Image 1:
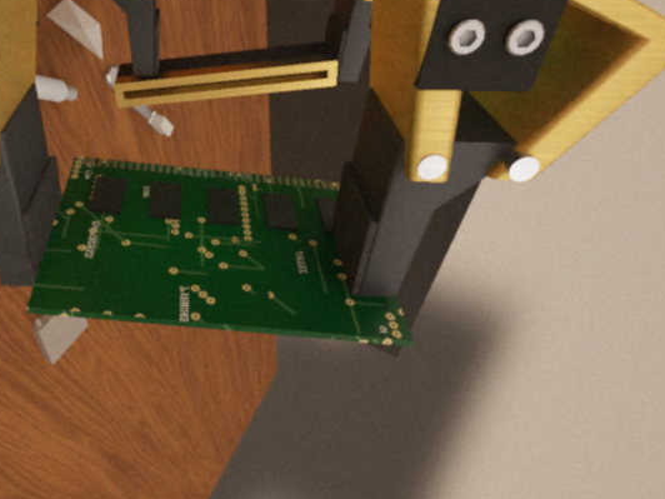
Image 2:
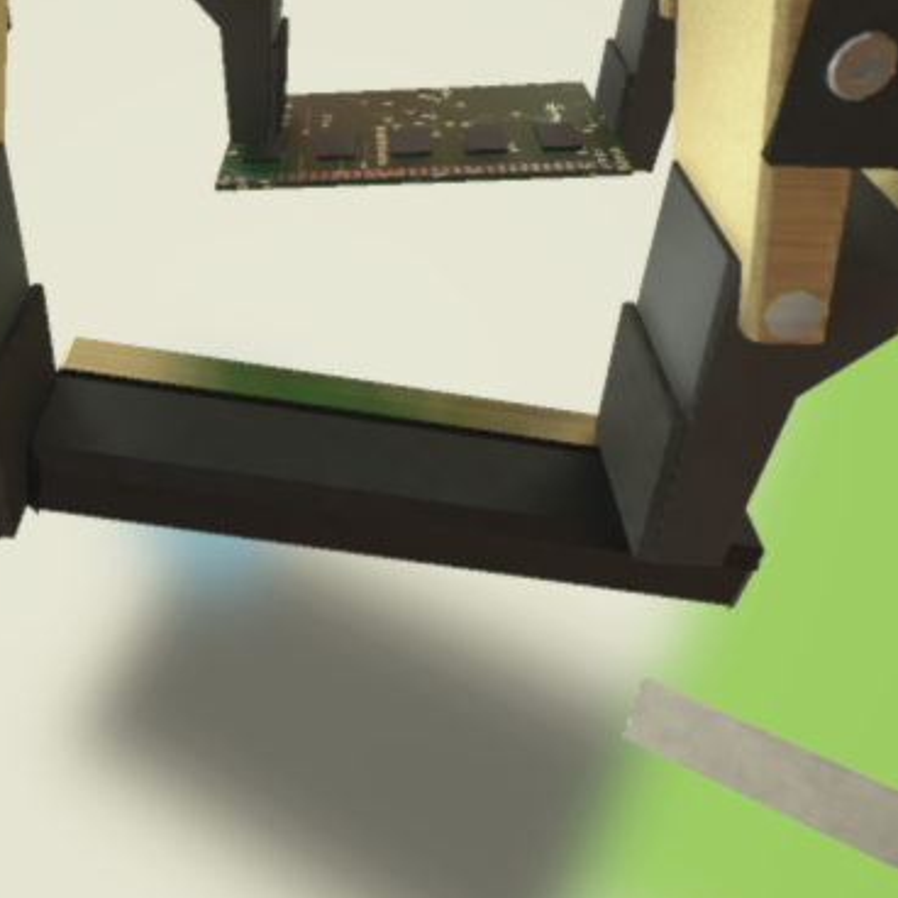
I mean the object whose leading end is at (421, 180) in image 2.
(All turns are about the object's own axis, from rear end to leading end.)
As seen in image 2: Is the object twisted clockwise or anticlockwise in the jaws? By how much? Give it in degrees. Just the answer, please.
anticlockwise, 6.1°
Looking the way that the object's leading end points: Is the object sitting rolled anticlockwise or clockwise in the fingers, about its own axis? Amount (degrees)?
clockwise, 6.1°
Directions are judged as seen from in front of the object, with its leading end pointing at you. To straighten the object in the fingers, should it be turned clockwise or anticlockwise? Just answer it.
clockwise
